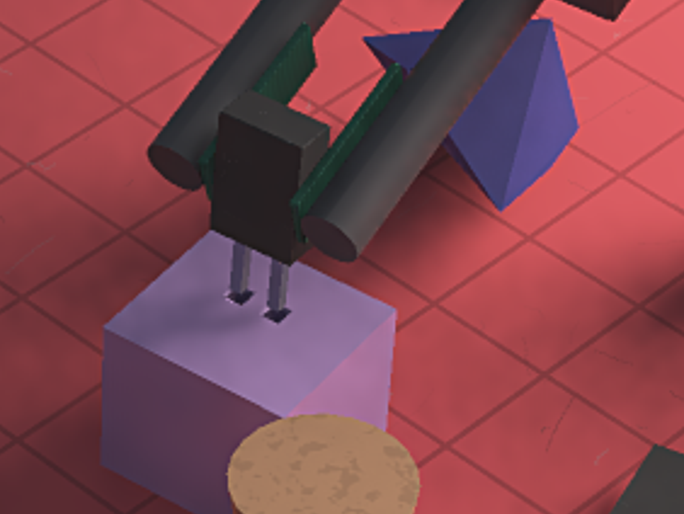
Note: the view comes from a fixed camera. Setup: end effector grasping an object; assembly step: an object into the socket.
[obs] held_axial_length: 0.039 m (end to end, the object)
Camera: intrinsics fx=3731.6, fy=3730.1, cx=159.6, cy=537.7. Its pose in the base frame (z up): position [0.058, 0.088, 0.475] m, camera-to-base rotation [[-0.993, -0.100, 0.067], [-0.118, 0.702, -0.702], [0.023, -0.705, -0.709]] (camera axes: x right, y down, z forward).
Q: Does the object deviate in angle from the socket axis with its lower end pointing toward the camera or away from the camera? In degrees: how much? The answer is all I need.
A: toward, 3.0°

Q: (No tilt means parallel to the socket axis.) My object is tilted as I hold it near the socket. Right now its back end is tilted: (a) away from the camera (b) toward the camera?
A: a

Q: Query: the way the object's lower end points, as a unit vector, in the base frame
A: [0.03, 0.05, -1.00]

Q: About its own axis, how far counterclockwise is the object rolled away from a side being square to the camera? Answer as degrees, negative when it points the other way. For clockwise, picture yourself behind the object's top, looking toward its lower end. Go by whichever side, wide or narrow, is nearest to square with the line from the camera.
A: -30.1

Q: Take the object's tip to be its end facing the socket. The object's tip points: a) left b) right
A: a

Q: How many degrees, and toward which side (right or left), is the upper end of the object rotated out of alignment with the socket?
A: 2.0° to the right

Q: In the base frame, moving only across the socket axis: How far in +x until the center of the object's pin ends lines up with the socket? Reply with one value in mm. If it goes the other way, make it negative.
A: 0.0

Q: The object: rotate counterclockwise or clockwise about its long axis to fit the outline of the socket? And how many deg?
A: clockwise, 1.0°

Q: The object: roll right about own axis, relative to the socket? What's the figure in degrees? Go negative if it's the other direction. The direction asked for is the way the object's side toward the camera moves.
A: 1.0
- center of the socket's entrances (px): (257, 303)
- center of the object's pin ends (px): (257, 297)
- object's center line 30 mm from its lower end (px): (270, 161)
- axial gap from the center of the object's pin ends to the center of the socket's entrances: 1.5 mm
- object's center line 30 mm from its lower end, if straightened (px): (264, 166)
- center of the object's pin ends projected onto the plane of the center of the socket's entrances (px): (257, 303)
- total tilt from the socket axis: 3.6°
